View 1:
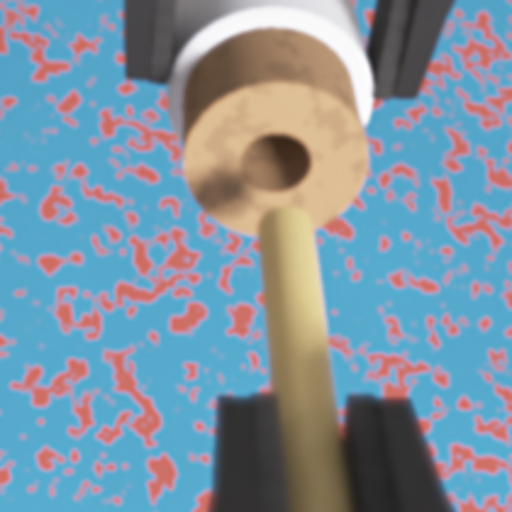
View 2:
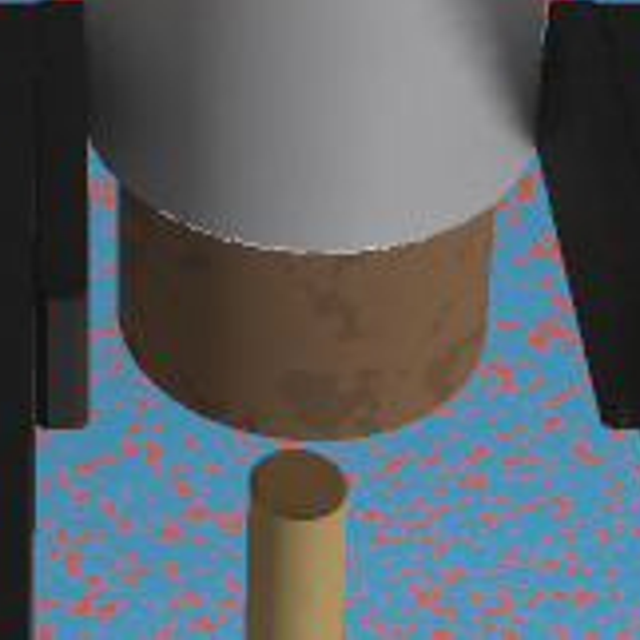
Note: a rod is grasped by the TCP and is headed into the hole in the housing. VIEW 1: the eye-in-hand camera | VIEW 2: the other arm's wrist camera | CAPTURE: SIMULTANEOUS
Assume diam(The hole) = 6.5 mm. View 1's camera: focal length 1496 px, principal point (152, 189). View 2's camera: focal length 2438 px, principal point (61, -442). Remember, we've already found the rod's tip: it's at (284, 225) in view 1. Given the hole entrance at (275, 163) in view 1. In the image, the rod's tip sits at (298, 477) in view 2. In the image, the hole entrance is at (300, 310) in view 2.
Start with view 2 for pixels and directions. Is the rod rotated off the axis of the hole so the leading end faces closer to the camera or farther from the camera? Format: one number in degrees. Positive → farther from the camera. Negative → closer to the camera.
0
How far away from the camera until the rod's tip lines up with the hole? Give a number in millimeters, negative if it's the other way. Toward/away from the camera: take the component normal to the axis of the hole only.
+0.1
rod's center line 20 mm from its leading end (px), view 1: (301, 384)
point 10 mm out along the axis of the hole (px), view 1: (283, 228)
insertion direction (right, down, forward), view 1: [0.01, -0.57, 0.82]
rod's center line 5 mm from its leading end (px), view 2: (295, 559)
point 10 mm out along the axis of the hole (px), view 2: (295, 482)
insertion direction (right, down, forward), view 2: [-0.01, -0.92, -0.38]
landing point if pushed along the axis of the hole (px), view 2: (303, 311)
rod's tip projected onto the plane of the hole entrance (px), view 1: (277, 162)
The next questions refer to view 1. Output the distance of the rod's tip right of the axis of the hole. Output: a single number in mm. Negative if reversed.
+0.1
